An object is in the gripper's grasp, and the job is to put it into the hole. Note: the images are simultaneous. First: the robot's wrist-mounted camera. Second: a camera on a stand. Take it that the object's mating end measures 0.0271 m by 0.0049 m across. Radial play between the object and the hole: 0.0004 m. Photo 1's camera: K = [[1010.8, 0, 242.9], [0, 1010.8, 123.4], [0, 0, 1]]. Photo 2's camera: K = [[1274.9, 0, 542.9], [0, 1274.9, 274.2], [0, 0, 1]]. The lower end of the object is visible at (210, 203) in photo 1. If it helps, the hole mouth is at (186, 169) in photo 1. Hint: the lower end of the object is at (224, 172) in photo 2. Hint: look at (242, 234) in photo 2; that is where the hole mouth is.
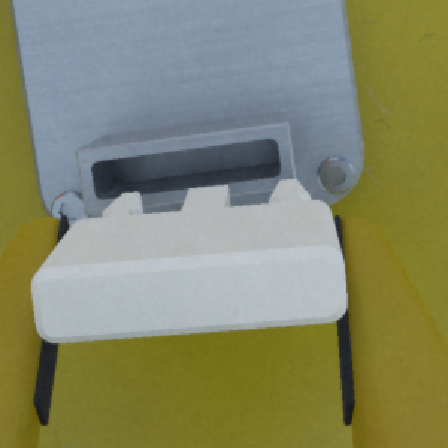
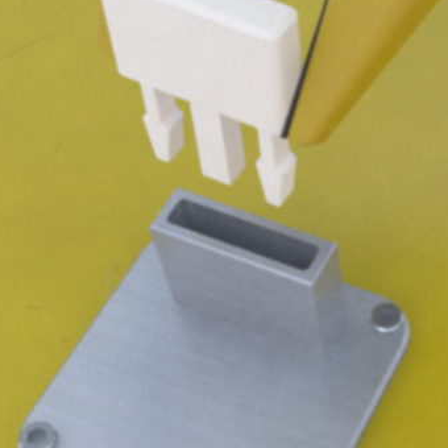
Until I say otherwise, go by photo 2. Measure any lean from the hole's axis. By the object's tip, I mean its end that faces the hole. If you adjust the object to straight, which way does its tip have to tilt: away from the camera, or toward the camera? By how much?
Away from the camera, 3 degrees
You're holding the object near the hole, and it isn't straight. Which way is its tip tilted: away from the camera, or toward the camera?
toward
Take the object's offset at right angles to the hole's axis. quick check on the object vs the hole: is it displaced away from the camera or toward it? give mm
away from the camera, 5.4 mm
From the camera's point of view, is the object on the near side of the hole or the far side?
The far side.
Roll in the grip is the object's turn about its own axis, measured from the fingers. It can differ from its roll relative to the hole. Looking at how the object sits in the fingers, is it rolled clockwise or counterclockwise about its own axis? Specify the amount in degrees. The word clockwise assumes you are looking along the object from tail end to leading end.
counterclockwise, 5°
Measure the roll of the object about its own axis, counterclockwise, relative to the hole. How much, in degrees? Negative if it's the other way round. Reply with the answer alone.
-3
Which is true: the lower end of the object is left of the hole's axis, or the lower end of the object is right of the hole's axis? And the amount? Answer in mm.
left, 0.5 mm
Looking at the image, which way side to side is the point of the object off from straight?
Left
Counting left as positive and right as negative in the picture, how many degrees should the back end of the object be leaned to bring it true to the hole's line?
3°
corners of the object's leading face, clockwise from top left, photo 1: (120, 193), (297, 178), (300, 213), (124, 228)
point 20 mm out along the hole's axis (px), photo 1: (173, 188)
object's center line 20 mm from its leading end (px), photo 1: (201, 242)
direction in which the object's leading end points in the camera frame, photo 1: [0.02, -0.15, 0.99]
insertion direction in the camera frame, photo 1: [0.03, -0.08, 1.00]
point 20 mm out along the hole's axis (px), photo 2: (225, 163)
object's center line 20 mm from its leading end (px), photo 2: (211, 87)
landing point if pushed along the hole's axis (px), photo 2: (234, 211)
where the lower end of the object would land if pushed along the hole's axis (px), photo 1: (215, 191)
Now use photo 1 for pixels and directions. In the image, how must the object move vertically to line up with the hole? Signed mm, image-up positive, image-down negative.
+3.3 mm
